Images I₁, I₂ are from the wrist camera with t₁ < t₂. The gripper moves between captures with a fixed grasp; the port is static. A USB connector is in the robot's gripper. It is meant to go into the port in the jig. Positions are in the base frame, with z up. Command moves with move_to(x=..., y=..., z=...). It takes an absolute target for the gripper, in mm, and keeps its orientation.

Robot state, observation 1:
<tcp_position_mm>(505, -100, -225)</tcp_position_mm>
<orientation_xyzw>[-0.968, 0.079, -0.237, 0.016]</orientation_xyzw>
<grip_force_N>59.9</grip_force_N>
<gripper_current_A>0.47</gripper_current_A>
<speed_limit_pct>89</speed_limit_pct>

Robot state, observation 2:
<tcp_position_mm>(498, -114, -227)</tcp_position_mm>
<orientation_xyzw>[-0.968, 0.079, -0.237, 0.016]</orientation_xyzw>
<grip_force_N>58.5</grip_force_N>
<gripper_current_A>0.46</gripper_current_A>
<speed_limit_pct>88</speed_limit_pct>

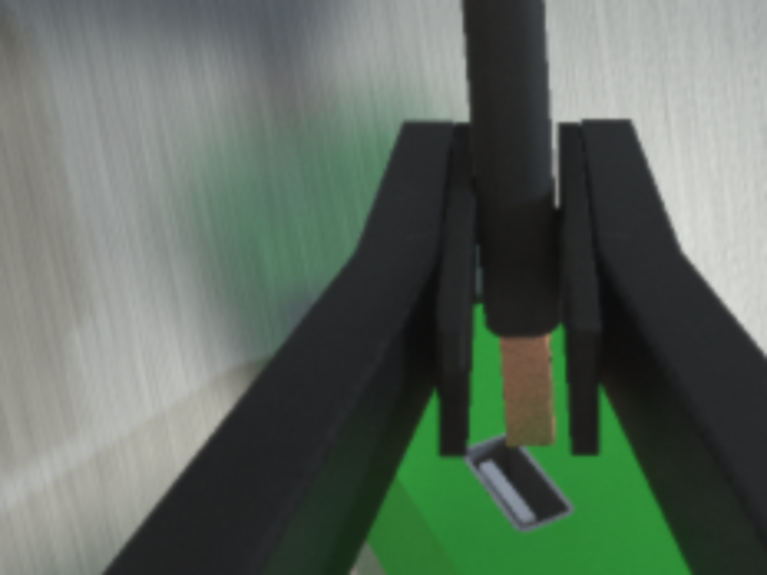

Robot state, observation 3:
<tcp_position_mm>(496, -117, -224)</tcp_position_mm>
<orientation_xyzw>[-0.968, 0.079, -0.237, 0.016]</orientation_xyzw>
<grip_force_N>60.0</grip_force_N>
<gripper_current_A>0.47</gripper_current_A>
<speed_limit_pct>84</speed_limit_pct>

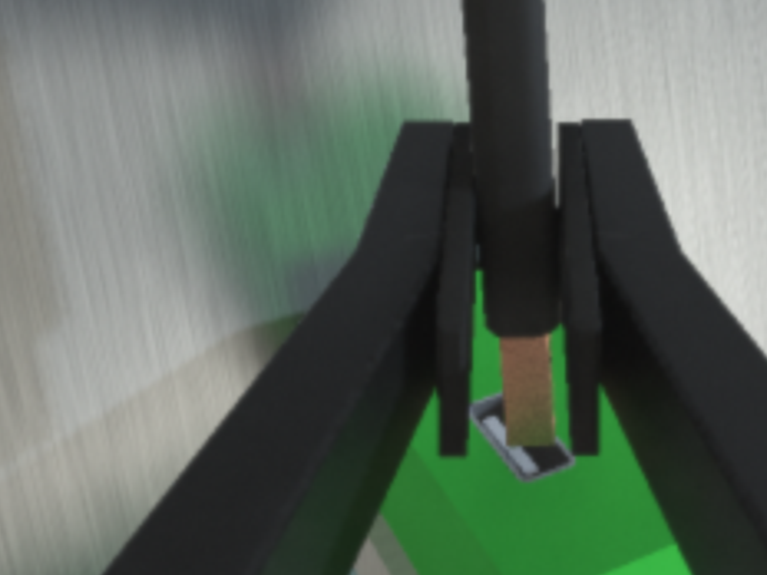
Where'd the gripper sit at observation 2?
(498, -114, -227)
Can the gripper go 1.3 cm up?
move_to(x=496, y=-117, z=-211)
